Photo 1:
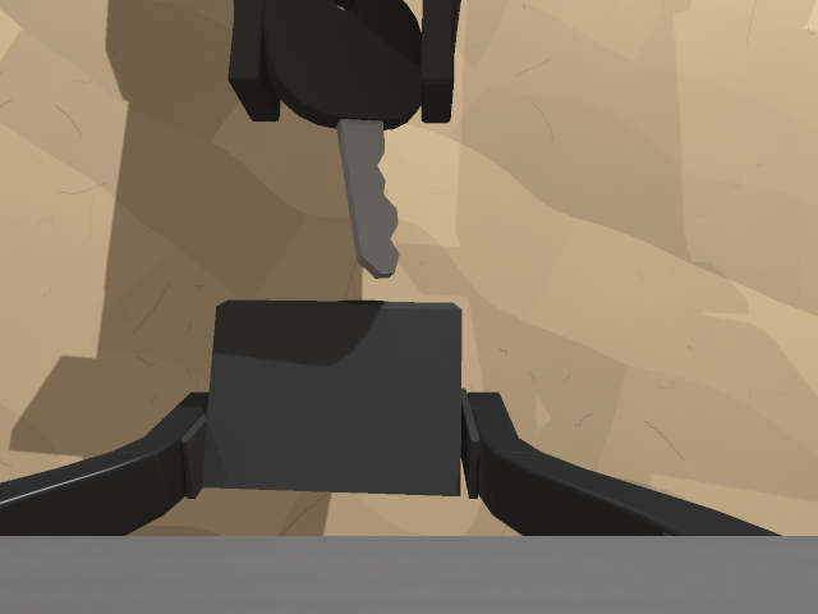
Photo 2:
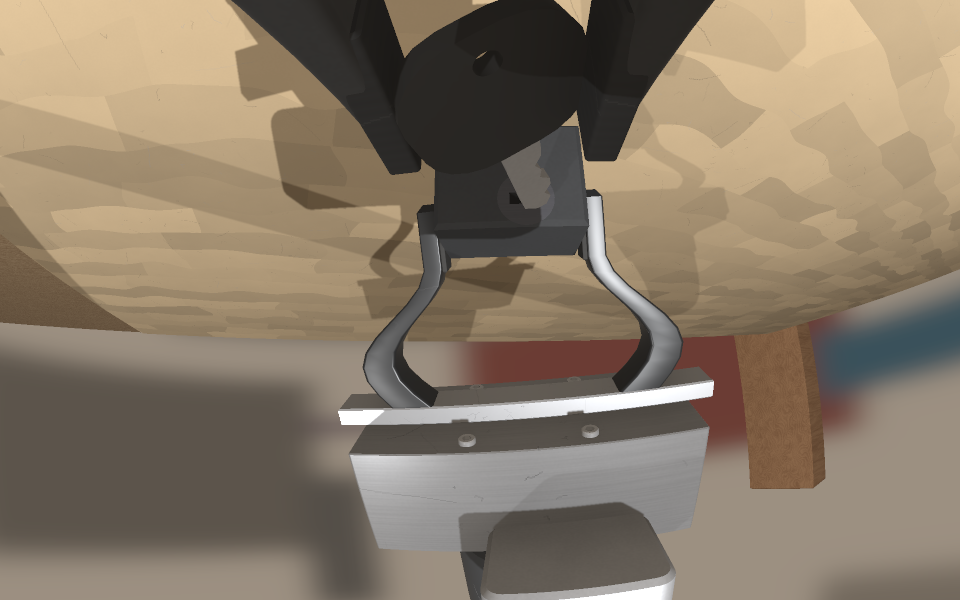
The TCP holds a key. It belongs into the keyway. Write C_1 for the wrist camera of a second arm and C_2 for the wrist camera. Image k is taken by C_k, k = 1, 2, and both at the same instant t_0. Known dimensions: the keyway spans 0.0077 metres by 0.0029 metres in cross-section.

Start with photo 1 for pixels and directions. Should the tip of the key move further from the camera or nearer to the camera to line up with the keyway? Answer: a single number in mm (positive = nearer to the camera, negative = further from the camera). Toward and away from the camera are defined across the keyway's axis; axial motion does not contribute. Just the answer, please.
-3.1

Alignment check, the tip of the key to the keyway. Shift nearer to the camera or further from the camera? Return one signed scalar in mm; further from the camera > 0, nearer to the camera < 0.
+3.1

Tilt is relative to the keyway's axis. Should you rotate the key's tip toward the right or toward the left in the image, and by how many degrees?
Toward the left, 11°

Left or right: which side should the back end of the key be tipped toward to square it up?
Right

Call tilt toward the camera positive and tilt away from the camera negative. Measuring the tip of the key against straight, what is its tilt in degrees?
+2°

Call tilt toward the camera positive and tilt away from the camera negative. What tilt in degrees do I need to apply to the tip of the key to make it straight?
-2°

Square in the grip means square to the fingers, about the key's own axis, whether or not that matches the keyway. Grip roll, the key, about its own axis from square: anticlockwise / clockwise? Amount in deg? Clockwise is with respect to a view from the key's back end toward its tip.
24° anticlockwise

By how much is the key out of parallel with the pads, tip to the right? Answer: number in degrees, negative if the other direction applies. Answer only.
+11

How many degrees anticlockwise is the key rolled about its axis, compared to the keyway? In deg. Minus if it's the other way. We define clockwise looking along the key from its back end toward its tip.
+26

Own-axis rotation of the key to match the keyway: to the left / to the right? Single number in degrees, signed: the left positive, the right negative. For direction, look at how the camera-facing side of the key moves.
+26

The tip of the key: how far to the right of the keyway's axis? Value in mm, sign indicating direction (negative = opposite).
+2.4

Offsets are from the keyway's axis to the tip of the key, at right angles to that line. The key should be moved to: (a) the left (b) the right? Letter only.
a
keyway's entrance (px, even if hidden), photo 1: (368, 307)
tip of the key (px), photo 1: (385, 275)
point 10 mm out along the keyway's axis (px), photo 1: (370, 246)
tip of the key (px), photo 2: (539, 201)
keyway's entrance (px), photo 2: (525, 197)
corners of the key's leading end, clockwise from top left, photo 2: (532, 198), (541, 194), (546, 203), (537, 208)
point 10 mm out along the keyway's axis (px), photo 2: (526, 179)
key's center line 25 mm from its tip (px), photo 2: (517, 144)
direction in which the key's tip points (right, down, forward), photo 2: [0.27, 0.16, 0.95]
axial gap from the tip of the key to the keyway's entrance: 4.5 mm
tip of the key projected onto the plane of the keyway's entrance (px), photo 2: (538, 208)
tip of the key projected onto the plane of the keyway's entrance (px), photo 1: (384, 305)
